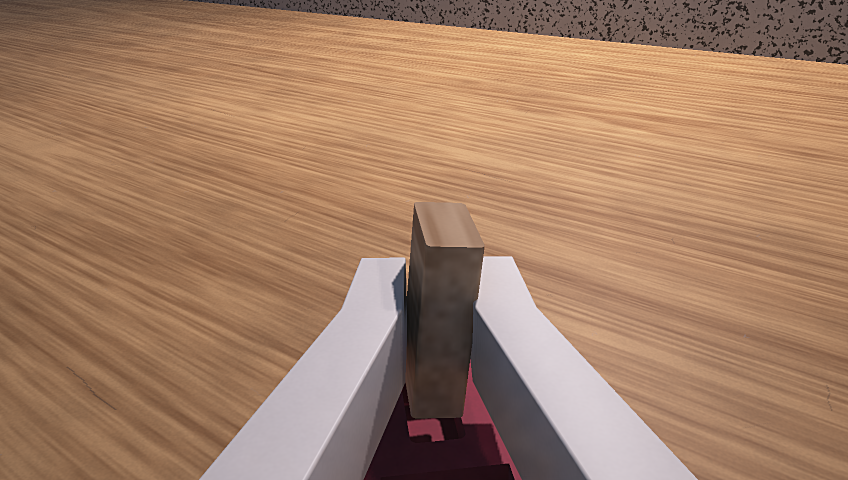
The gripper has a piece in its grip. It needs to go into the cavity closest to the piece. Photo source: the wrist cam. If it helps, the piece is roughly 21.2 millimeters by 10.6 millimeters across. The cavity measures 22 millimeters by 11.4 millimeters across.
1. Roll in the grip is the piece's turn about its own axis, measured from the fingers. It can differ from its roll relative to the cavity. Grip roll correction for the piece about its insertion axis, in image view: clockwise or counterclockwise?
clockwise
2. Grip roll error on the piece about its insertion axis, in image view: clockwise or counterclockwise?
counterclockwise
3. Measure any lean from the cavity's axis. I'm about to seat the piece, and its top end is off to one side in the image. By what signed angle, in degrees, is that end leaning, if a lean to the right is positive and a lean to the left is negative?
5°
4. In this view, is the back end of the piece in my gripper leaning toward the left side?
No
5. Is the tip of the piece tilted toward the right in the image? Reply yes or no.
no
